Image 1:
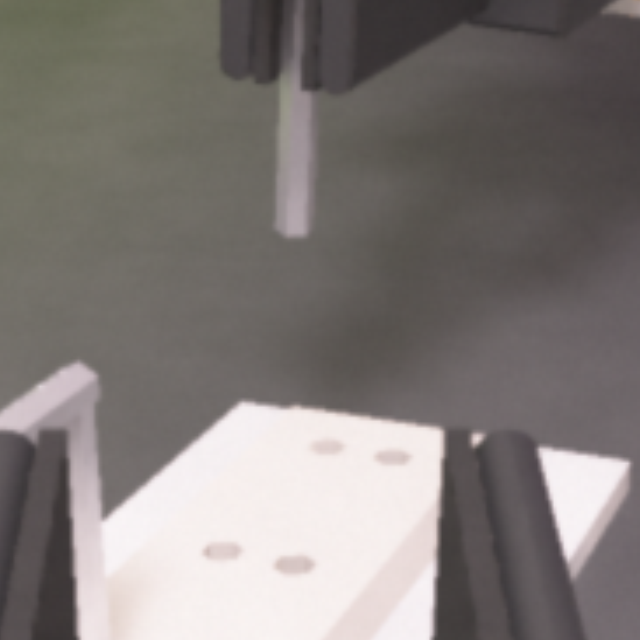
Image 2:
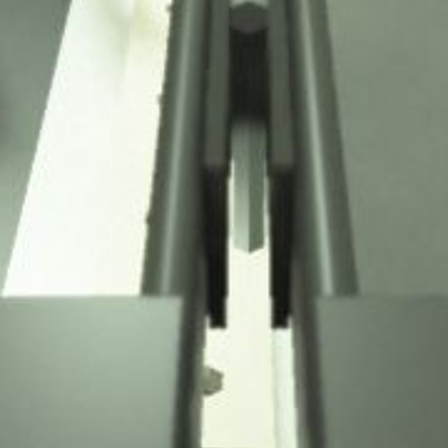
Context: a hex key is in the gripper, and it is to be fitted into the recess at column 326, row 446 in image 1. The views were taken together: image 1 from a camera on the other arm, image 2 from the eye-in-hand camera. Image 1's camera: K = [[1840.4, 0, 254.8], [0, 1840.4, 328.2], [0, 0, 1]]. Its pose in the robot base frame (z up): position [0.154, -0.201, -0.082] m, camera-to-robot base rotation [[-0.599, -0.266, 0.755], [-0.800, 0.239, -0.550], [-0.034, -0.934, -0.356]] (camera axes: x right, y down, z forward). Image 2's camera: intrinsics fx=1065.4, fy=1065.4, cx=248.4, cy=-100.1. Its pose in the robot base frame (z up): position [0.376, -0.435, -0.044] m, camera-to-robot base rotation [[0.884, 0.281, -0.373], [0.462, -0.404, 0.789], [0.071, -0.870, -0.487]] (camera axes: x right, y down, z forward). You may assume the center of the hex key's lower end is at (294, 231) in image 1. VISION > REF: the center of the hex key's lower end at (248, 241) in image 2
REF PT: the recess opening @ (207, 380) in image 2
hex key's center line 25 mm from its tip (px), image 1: (301, 41)
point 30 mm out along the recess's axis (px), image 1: (322, 233)
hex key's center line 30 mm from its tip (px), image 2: (248, 65)
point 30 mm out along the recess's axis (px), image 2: (219, 237)
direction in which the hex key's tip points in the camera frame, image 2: [0.00, 0.87, 0.49]
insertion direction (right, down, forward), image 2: [-0.07, 0.87, 0.49]
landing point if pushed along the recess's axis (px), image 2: (234, 383)
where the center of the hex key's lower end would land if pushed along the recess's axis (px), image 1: (300, 441)

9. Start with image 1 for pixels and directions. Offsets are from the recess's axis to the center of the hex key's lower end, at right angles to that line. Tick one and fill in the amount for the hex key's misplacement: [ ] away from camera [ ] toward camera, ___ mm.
Away from camera, 1.9 mm

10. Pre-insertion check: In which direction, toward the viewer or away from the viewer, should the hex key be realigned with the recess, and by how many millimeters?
Toward the viewer, 1.9 mm

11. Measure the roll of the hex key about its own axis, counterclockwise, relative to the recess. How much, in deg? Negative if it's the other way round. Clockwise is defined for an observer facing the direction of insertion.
-1

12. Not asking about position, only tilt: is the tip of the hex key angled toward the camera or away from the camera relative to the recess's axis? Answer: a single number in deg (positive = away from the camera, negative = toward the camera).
2

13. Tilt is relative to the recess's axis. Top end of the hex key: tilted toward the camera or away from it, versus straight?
Toward
